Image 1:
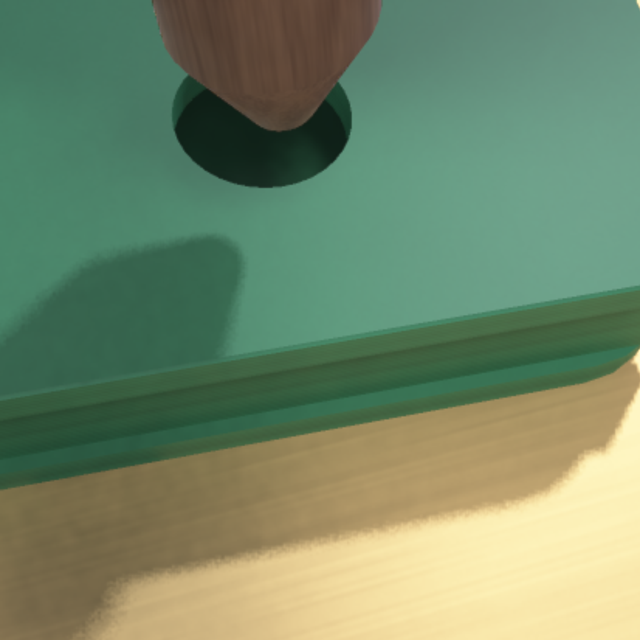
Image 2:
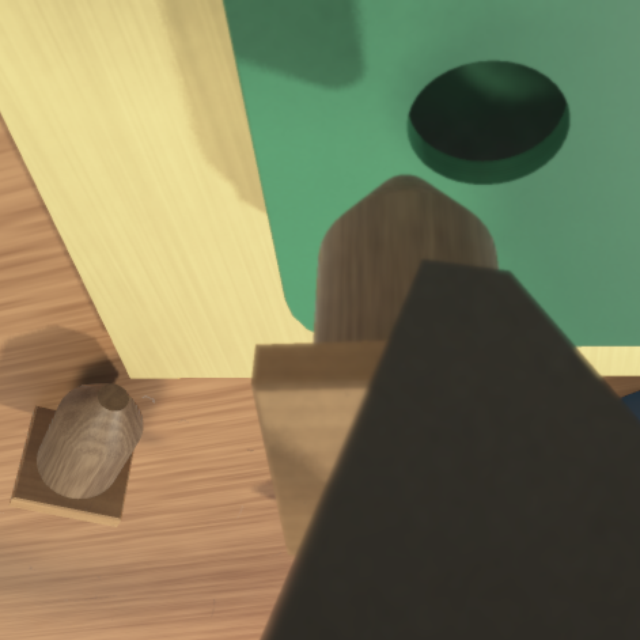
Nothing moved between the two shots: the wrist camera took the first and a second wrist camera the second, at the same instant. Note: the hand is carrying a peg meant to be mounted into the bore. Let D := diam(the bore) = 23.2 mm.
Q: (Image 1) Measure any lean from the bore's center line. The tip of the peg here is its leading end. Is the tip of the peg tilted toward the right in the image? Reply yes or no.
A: yes
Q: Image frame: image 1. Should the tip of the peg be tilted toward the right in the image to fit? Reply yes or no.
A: no
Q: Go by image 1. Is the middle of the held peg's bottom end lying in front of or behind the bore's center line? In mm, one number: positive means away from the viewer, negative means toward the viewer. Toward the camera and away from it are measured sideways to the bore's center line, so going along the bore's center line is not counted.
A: -11
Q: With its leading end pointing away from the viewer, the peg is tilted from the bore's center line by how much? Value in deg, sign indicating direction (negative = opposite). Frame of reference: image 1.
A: 1
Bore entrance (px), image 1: (262, 114)
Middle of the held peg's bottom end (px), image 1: (282, 103)
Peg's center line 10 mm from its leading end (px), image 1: (272, 32)
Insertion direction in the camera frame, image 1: [-0.03, 0.40, 0.92]
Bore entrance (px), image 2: (488, 127)
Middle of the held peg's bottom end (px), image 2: (405, 198)
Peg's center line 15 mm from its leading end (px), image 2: (408, 274)
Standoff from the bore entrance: 14 mm
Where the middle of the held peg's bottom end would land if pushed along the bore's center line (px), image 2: (406, 122)
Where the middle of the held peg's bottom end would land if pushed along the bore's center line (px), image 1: (275, 188)
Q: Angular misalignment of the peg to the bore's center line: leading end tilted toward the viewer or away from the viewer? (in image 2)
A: Away
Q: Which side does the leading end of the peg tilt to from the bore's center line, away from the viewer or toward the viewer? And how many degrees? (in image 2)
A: Away, 9°
